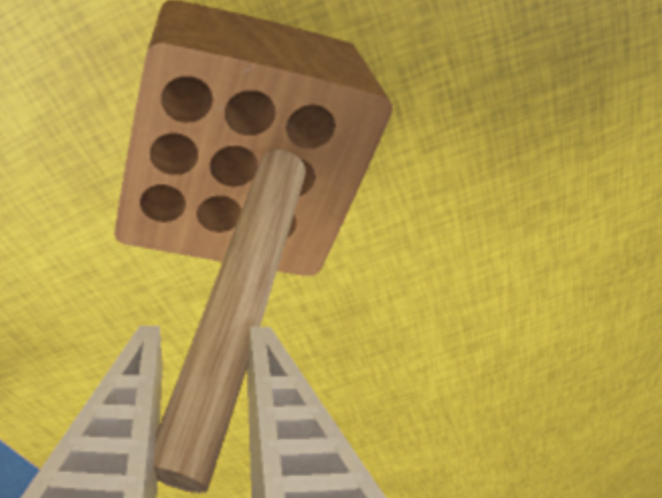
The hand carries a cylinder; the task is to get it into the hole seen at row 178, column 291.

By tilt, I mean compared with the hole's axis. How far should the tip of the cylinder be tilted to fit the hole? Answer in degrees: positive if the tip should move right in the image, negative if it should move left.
-19.4°
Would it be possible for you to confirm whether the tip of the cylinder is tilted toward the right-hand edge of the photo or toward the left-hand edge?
It is tilted toward the right-hand edge.
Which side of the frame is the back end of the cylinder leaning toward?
Left
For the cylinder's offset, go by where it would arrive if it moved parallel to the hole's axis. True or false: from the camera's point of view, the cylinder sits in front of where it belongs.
True
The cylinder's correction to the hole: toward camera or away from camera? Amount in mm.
Away from camera, 6.6 mm.
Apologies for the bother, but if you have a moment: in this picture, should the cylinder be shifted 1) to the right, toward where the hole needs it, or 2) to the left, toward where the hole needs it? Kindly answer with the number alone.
1
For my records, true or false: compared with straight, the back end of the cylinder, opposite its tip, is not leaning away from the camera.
False
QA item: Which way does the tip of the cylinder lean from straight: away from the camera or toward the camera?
The tip leans 6.0° toward the camera.
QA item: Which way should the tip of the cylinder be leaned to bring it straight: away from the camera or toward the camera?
The tip should be leaned 6.0° away from the camera.
